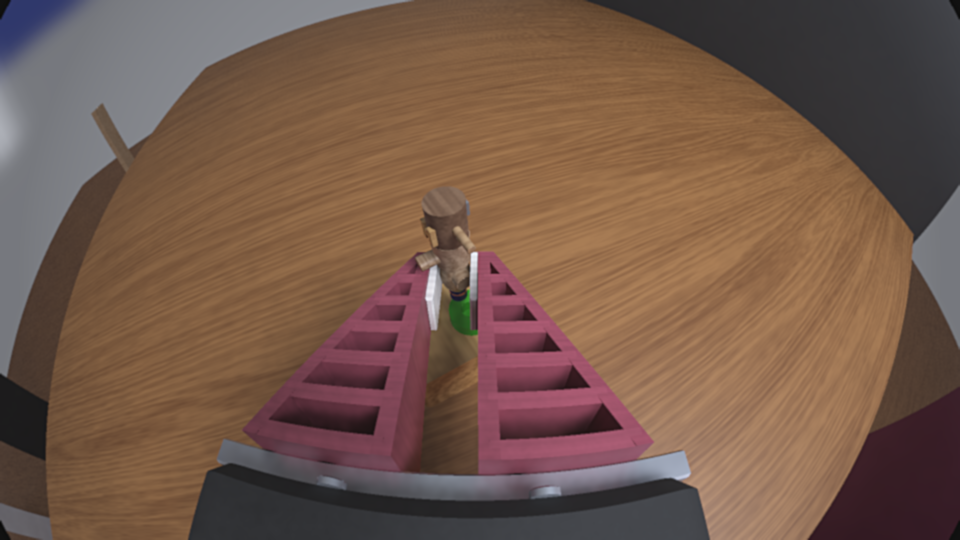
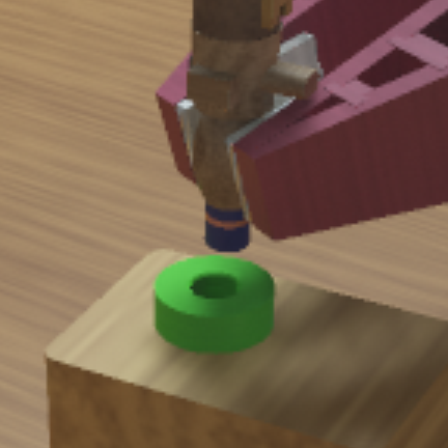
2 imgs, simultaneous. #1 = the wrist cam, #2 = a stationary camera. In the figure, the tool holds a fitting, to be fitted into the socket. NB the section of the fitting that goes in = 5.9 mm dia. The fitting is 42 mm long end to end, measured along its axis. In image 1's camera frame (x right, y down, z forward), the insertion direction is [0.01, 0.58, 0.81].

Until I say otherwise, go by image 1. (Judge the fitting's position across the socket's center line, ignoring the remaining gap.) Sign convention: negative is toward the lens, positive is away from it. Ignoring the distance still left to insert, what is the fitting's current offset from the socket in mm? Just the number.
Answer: 1.0
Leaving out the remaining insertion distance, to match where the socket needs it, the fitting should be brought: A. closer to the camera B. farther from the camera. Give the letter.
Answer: A
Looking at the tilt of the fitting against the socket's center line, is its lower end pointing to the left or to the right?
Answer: Right
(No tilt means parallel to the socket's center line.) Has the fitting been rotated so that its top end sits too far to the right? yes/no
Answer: no
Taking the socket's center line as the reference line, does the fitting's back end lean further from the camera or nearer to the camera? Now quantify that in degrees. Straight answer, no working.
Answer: 0°
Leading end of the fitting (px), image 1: (459, 294)
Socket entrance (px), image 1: (471, 308)
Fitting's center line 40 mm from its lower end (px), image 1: (444, 207)
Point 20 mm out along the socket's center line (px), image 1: (469, 276)
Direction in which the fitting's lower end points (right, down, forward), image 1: [0.04, 0.58, 0.81]
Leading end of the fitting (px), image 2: (227, 241)
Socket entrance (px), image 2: (214, 285)
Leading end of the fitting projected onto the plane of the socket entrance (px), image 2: (225, 299)
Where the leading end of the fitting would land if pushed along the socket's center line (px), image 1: (460, 307)
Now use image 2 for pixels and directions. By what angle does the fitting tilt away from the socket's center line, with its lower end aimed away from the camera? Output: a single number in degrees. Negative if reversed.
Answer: +1
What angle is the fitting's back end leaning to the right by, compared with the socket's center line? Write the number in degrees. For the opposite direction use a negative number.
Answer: +1
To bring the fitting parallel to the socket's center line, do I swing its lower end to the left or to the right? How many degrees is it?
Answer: Right, 1°
